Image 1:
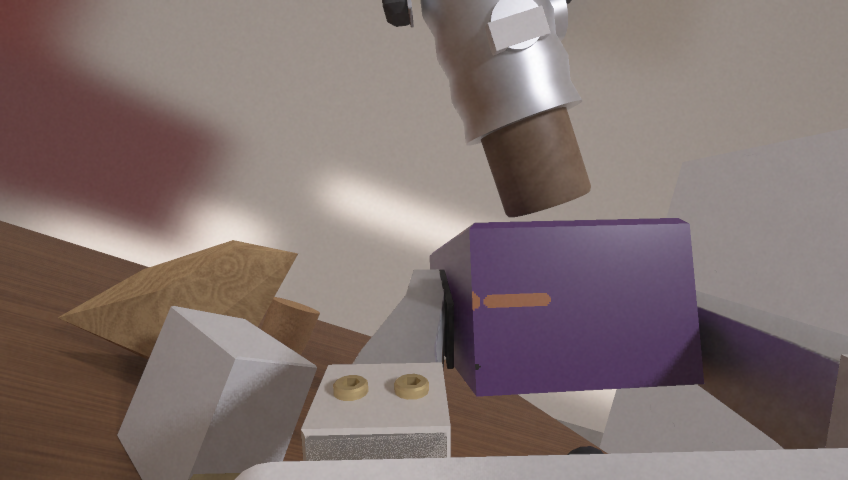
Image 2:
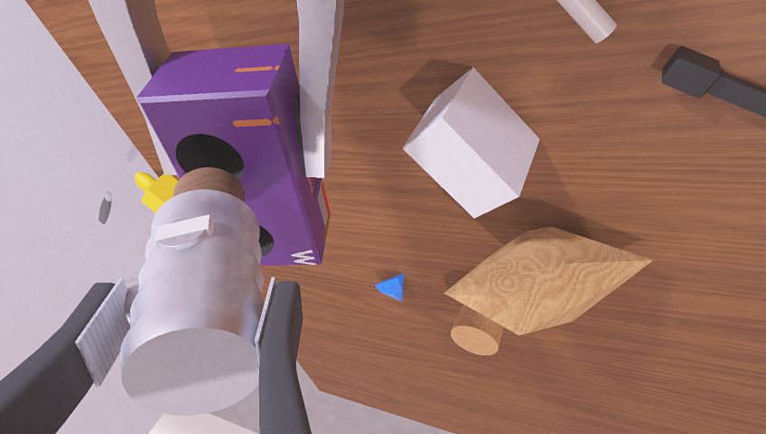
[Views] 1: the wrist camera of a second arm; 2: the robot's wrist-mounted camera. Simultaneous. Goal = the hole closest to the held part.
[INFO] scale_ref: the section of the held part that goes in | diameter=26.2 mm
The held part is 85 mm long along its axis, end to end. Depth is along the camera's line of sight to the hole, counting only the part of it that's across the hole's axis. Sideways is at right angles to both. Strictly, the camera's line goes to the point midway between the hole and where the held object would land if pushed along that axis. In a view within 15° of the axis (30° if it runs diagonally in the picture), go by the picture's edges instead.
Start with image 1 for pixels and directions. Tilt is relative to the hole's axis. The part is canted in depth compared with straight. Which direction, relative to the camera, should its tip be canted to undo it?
Toward the camera
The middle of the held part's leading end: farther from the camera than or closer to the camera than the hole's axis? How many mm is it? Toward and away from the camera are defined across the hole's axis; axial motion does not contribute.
Farther, 8.3 mm
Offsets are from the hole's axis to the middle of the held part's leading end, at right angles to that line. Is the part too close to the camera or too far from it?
Too far
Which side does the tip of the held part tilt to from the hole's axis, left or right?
Right
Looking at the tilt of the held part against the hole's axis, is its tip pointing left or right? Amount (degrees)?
Right, 14 degrees
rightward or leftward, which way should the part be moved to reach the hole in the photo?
rightward
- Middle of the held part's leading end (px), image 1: (548, 204)
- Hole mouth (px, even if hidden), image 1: (561, 233)
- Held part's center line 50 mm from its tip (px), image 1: (495, 43)
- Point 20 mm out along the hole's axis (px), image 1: (557, 163)
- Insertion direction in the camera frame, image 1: [0.03, 1.00, -0.09]
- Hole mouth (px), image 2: (210, 161)
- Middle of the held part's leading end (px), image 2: (210, 195)
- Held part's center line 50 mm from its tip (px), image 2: (203, 280)
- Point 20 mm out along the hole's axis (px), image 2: (193, 196)
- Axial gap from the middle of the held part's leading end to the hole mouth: 9.9 mm
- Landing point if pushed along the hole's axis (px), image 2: (218, 178)
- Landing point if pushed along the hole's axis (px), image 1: (550, 236)
